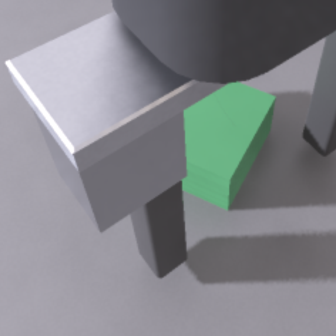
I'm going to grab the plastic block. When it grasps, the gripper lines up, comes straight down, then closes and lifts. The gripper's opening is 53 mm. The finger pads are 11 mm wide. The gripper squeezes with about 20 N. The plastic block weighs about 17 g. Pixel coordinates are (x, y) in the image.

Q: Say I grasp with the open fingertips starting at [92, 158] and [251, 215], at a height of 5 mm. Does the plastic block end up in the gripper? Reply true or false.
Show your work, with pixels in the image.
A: Way in: clear.
The fingers overlap it by 14 mm from their tips.
They meet a corner or a slope.
That's too steep for friction to hold.
Answer: false
